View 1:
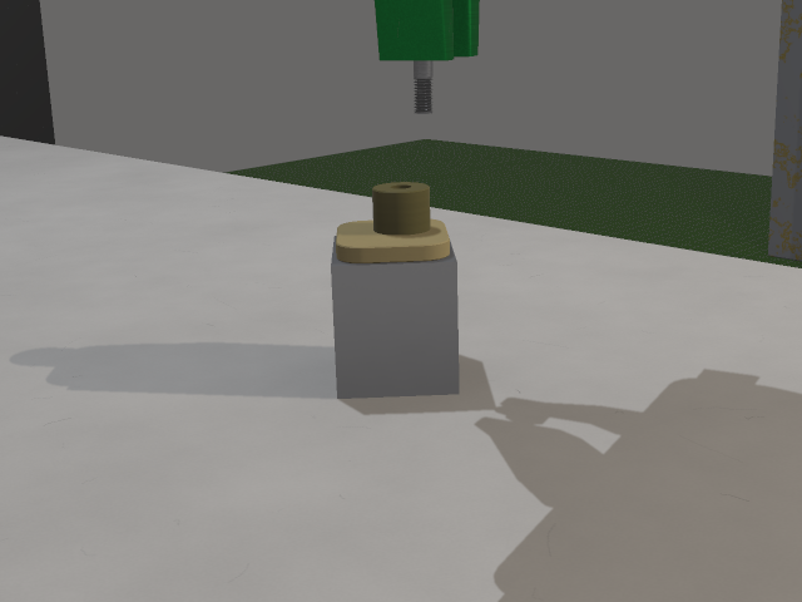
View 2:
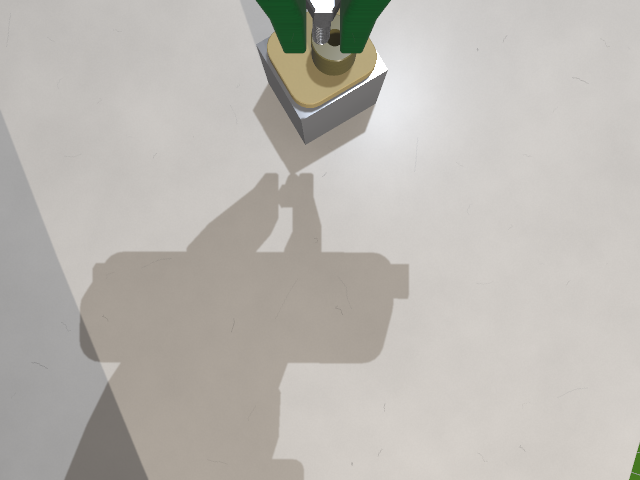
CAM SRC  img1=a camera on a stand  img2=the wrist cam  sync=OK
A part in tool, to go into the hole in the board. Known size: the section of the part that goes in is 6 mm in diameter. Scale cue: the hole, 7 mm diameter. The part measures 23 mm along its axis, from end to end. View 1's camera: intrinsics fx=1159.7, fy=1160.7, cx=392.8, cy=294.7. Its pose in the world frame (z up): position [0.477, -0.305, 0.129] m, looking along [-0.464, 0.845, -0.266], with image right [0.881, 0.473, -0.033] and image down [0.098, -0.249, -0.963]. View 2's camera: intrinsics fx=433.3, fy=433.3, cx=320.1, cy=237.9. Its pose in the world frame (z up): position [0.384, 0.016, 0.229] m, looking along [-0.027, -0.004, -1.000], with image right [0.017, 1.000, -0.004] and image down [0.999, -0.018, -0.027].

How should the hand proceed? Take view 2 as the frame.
Swing the part's upper end 2° to the left, pivoting on its tip. Shift the part 5.0 mm to the right and 12.0 mm away from the viewer. Then push it straight in.
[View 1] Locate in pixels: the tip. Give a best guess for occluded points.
(423, 113)
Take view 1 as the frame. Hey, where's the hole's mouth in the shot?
(400, 186)
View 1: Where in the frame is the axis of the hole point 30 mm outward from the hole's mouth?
(397, 93)
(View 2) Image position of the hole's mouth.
(334, 37)
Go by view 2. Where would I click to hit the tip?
(320, 36)
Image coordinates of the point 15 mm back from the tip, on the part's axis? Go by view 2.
(322, 11)
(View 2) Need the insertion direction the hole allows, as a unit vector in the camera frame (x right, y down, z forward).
[0.00, 0.03, 1.00]
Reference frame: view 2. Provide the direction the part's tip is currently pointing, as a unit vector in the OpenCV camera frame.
[-0.03, 0.02, 1.00]
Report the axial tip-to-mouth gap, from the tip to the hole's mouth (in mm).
24.7
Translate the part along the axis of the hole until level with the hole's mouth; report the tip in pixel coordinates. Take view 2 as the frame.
(321, 67)
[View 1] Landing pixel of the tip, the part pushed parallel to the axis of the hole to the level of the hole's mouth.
(425, 191)
